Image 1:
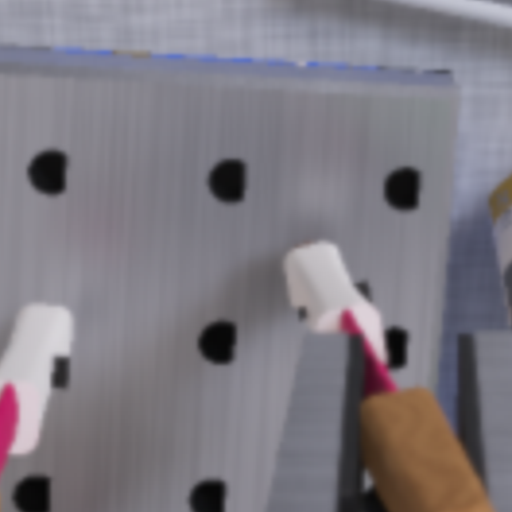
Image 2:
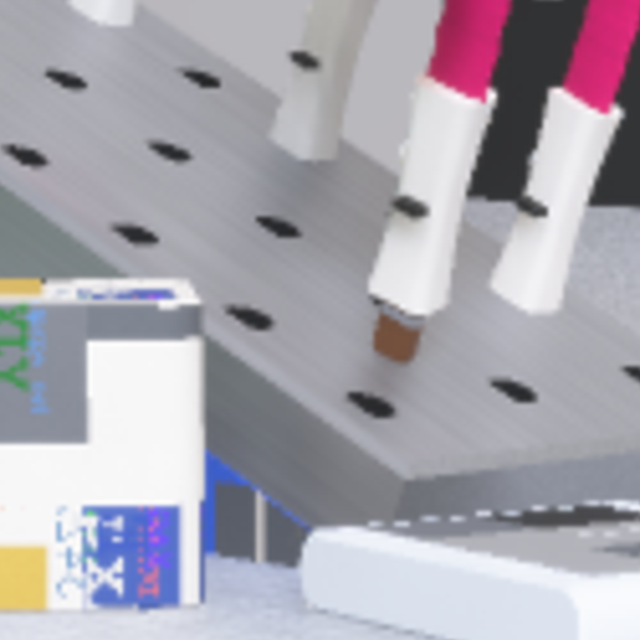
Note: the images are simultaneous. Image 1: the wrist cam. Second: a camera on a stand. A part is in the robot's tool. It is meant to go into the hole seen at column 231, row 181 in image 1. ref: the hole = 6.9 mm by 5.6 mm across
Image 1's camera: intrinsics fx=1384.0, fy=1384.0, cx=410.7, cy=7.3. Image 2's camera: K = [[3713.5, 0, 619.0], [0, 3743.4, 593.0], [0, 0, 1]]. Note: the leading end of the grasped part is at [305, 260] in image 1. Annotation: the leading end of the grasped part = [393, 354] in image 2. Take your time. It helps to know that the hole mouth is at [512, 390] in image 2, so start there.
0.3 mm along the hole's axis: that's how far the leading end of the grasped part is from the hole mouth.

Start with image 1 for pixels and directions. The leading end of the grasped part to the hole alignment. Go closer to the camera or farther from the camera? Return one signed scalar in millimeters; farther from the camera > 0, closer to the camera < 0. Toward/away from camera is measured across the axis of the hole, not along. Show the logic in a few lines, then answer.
Image 1: leading end at [305, 260], hole at [231, 181]
Image 2: leading end at [393, 354], hole at [512, 390]
Let g be the gap along the axis, d the offset away from image 1's camera, and s the offset to the right in image 1
s ≈ 10.8 mm
In image 1 it looks 10.9 mm out along the axis: 0.23 g + 0.97 d - 0.11 s = 10.9
In image 2 it looks -0.3 mm out along the axis: 0.93 g + 0.21 d - 0.3 s = -0.3
Solving: g = 0.4 mm, d = 12.4 mm
So: -12.4
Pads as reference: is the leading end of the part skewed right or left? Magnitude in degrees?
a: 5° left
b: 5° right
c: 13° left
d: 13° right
c
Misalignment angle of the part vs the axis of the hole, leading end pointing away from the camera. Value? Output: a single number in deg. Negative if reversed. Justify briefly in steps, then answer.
Leading end at [305, 260]
50 mm back along its center line: [369, 376]
If it were straight, that would be at [319, 387]
The difference has a component of 7.5 px closer to the camera
At about 8.4 px/mm, that's 7.5 / 8.4 = 0.9 mm
Its rear end leans asin(0.9 / 50) = 1° that way, so its leading end points farther from the camera
So: +1
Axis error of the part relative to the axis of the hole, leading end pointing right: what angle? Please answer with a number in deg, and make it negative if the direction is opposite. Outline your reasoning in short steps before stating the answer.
Leading end at [305, 260]
50 mm back along its center line: [369, 376]
If it were straight, that would be at [319, 387]
The difference has a component of 50.2 px right
At about 8.72 px/mm, that's 50.2 / 8.72 = 5.8 mm
Its rear end leans asin(5.8 / 50) = 7° that way, so its leading end points left
So: -7
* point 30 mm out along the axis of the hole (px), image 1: [226, 236]
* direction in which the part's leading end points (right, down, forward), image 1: [-0.22, -0.09, 0.97]
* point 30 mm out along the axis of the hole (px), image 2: [578, 182]
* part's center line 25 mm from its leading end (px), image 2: [433, 184]
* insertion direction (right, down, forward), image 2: [-0.30, 0.87, 0.40]
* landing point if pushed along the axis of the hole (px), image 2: [392, 356]
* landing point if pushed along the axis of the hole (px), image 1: [305, 259]
